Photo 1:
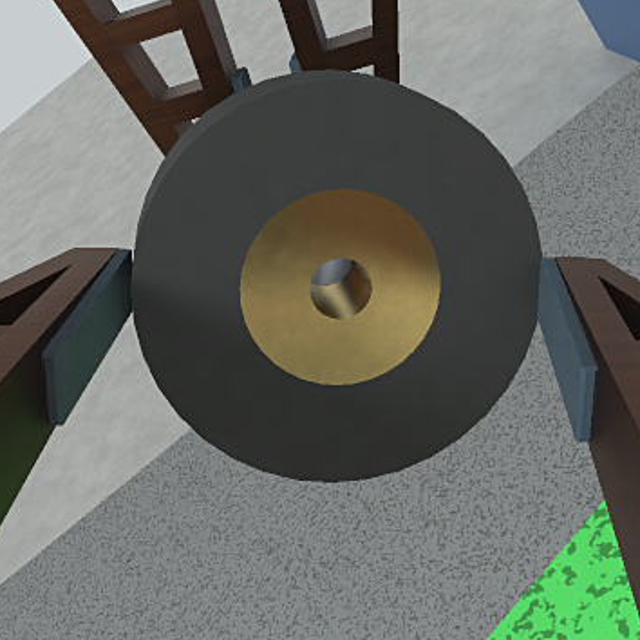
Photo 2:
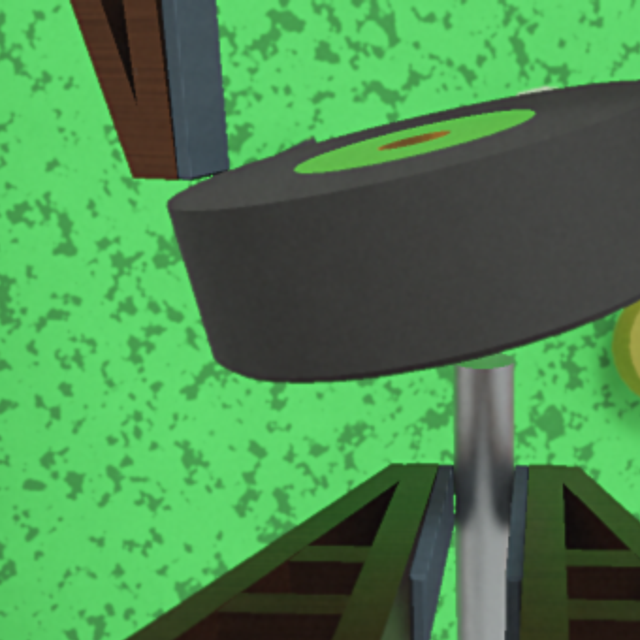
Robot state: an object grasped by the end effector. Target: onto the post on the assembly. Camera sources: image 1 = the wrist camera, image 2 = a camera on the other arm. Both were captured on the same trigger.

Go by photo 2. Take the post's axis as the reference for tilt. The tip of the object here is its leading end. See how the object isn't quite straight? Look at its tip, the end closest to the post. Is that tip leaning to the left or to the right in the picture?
Right
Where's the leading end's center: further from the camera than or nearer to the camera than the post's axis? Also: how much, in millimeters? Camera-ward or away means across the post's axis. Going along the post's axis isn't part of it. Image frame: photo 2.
nearer, 8.3 mm
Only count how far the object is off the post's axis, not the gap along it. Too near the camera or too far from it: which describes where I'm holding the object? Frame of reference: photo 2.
Too near the camera.
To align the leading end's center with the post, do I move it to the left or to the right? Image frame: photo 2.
right
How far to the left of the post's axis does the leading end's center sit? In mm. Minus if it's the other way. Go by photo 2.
+3.0
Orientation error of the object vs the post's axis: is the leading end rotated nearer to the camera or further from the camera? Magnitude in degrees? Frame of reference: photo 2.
further, 1°
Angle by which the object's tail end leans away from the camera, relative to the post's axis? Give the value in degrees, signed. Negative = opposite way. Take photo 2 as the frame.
-1
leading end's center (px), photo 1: (323, 258)
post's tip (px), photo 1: (329, 308)
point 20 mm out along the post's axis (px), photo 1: (318, 374)
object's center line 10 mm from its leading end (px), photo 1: (336, 279)
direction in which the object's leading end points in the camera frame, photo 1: [-0.12, -0.23, 0.97]
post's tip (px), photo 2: (483, 360)
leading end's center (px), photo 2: (450, 299)
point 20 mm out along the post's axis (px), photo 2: (482, 144)
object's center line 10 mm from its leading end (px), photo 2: (424, 185)
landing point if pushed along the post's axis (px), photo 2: (451, 385)
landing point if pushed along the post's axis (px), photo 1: (327, 238)
